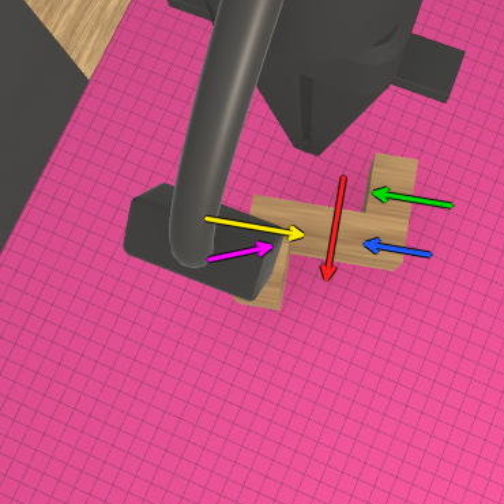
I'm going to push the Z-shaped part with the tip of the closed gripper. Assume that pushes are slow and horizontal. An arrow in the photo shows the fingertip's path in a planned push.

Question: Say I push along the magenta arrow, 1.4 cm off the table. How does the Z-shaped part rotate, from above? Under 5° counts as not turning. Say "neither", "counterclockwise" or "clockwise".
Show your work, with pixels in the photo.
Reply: The push goes from [209, 259] to [269, 246].
In the photo, it goes mostly right.
The center of mass is at [326, 234].
The push's line passes through the center of mass.
Pushing right, through the center of mass, slides it with almost no turn.
Answer: neither
